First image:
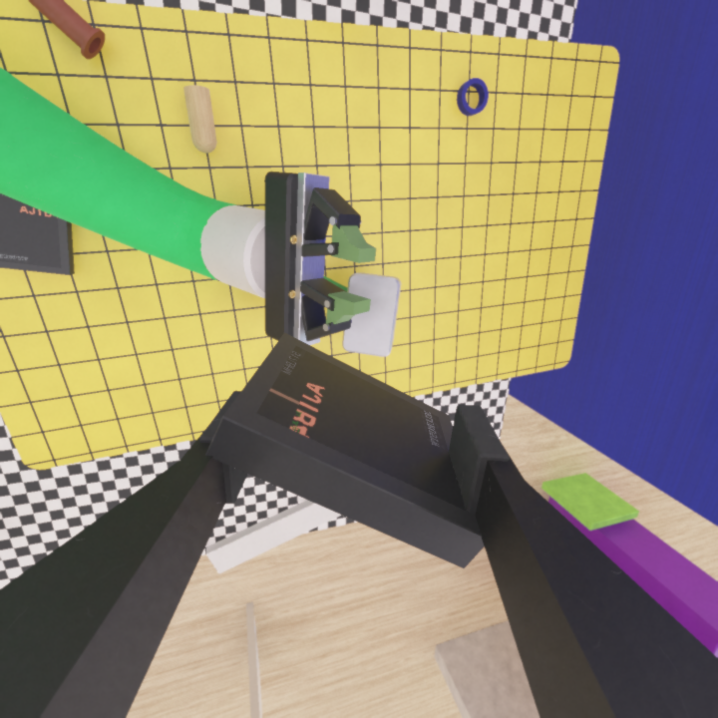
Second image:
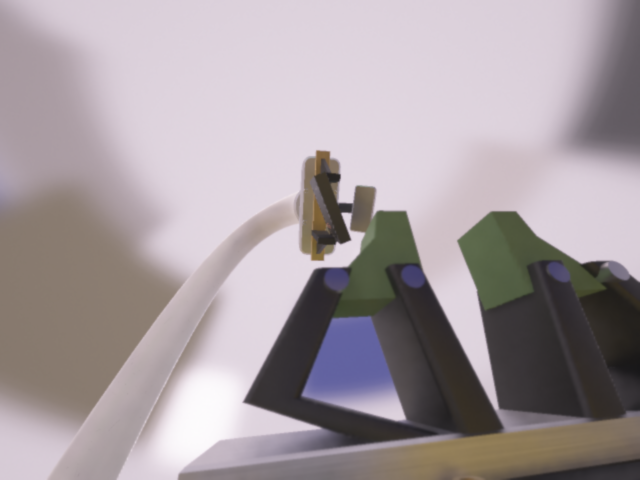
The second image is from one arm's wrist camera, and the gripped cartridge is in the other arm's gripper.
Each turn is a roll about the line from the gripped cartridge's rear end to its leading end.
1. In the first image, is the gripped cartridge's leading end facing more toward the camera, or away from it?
Away
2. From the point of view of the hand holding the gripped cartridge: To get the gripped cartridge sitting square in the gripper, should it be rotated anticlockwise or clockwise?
Anticlockwise
